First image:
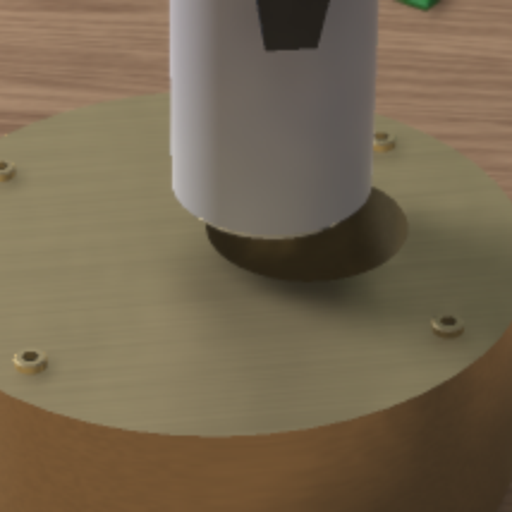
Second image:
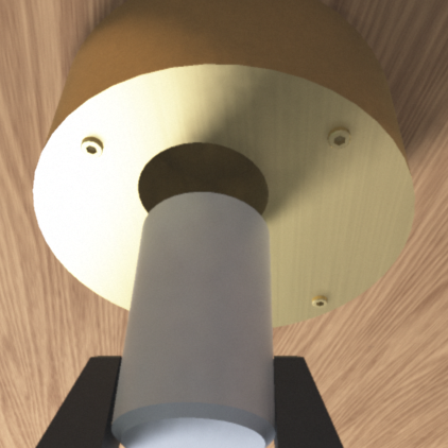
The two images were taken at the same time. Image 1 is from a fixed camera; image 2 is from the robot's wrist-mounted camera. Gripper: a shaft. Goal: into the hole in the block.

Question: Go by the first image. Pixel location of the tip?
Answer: (271, 191)

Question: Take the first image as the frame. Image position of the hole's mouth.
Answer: (306, 225)

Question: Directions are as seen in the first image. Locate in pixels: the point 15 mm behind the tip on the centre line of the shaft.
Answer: (272, 108)

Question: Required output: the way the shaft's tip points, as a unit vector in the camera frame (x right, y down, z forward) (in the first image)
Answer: [0.01, 0.77, 0.63]

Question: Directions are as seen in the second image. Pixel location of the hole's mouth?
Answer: (203, 195)

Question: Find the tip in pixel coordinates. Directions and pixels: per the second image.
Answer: (206, 232)

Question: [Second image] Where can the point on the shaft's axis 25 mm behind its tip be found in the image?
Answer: (201, 317)

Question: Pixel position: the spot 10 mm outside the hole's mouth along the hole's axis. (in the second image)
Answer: (201, 225)

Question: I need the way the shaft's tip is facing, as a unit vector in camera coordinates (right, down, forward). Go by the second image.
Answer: [0.00, -0.83, 0.55]

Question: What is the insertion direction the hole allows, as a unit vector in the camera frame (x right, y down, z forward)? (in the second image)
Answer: [0.00, -0.83, 0.55]

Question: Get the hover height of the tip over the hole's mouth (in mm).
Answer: 7

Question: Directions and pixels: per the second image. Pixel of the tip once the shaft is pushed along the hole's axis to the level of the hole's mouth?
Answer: (207, 212)

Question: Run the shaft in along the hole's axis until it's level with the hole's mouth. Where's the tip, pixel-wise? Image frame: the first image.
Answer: (271, 230)

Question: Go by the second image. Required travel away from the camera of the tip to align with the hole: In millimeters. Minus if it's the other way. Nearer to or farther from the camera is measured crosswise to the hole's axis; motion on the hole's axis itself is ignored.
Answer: -6

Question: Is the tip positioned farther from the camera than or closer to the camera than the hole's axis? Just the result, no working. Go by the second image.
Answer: farther

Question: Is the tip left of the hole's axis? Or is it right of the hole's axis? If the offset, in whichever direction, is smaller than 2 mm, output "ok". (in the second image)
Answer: ok

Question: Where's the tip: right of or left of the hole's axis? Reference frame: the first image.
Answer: left

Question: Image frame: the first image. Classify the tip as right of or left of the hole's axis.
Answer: left
